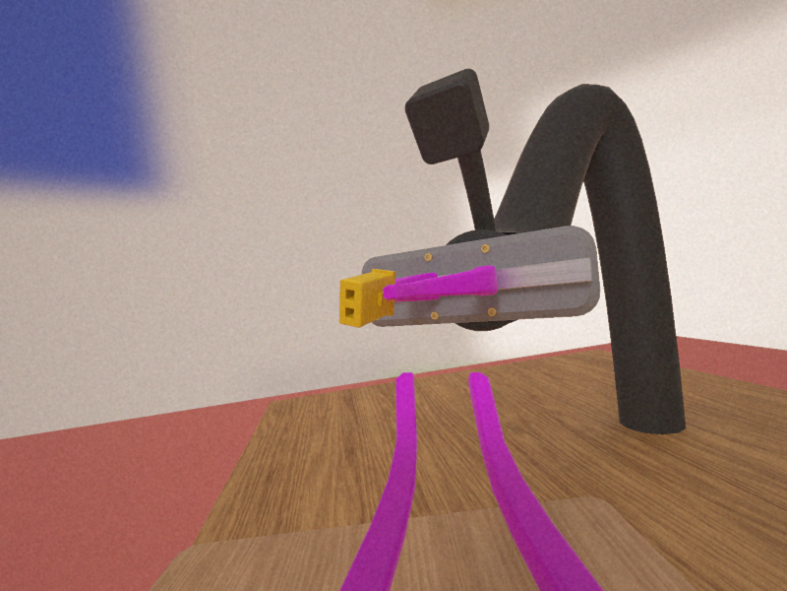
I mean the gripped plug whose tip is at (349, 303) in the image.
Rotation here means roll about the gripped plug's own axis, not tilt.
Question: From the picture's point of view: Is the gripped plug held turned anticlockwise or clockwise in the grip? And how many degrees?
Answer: Clockwise, 14°
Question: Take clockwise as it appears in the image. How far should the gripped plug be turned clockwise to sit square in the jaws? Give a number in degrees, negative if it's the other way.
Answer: -14
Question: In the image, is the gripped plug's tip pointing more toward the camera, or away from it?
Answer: Toward
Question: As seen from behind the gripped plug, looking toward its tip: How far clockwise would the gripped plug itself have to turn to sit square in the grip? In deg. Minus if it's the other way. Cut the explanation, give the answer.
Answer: +14
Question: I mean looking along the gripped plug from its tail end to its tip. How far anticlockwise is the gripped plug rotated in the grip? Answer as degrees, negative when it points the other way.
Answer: +14
